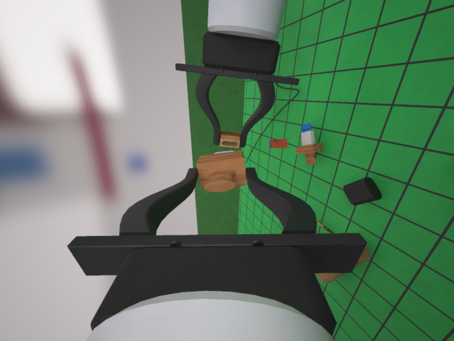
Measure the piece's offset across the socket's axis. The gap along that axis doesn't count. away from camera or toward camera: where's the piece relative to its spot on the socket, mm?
away from camera, 4 mm
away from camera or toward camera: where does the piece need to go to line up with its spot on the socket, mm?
toward camera, 4 mm
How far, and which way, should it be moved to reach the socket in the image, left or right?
5 mm right
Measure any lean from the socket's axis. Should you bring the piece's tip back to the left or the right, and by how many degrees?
The left, 2.9°
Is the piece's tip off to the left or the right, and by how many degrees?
The right, 2.9°
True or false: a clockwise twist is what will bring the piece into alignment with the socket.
True
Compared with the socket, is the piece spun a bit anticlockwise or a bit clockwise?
anticlockwise
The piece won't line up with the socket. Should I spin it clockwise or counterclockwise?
Spin it 14.8° clockwise.
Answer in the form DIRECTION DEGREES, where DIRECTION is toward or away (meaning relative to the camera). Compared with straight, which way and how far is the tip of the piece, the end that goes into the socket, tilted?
away 5.1
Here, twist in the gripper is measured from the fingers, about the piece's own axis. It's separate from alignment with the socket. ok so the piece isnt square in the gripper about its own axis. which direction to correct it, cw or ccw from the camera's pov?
cw
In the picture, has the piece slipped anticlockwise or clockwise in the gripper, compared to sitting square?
anticlockwise
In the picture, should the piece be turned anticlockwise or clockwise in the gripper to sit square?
clockwise
